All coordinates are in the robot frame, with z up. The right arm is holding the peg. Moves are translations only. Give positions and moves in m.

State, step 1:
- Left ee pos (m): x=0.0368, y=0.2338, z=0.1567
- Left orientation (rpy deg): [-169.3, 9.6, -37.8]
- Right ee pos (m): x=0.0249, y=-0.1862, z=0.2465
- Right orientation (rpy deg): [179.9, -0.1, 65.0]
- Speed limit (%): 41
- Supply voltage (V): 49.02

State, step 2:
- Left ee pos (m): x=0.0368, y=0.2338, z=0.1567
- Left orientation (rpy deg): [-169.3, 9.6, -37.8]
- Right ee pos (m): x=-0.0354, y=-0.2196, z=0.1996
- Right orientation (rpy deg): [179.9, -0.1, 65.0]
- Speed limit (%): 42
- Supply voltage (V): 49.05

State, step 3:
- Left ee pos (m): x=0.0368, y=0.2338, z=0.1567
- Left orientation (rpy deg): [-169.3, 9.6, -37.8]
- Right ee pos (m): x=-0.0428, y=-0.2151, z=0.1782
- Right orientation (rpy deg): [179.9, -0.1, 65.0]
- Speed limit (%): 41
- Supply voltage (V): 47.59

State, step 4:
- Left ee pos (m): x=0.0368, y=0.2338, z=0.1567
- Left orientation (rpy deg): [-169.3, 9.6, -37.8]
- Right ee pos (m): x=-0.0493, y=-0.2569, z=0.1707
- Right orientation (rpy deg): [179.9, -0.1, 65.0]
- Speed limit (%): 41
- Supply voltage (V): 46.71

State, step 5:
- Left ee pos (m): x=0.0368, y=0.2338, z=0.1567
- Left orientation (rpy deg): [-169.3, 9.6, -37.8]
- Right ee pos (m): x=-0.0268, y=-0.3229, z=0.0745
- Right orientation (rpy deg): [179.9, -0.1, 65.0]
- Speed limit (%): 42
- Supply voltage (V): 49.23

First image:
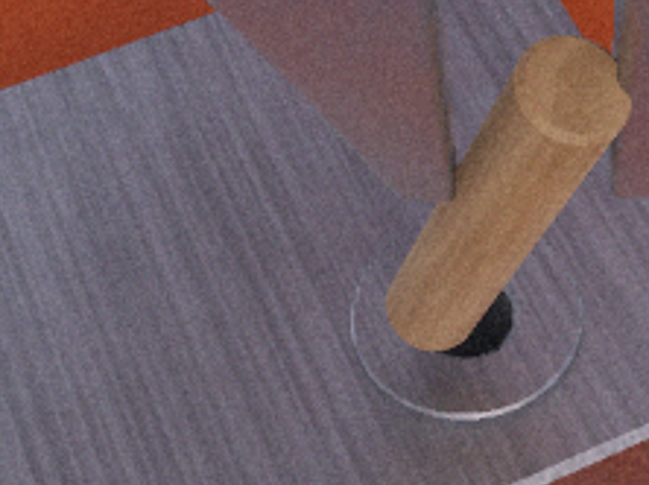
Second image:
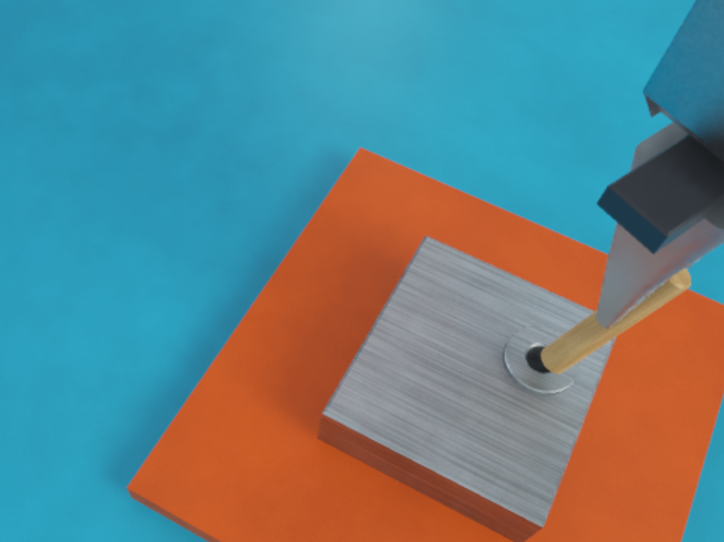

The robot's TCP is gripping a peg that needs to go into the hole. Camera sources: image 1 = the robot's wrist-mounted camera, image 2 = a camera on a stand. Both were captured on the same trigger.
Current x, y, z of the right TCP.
x=-0.0268, y=-0.3229, z=0.0745
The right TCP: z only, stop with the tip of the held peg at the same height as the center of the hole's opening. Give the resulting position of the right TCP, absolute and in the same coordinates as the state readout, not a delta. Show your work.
Now at x=-0.0268, y=-0.3229, z=0.0745
Move by x=0.0000, y=0.0000, z=-0.0078
x: -0.0268 + 0.0000 = -0.0268
y: -0.3229 + 0.0000 = -0.3229
z: 0.0745 - 0.0078 = 0.0667
Answer: x=-0.0268, y=-0.3229, z=0.0667
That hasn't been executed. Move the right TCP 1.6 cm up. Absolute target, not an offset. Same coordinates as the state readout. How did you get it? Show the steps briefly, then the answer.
Now at x=-0.0268, y=-0.3229, z=0.0745
Move by x=0.0000, y=0.0000, z=0.0160
x: -0.0268 + 0.0000 = -0.0268
y: -0.3229 + 0.0000 = -0.3229
z: 0.0745 + 0.0160 = 0.0905
Answer: x=-0.0268, y=-0.3229, z=0.0905
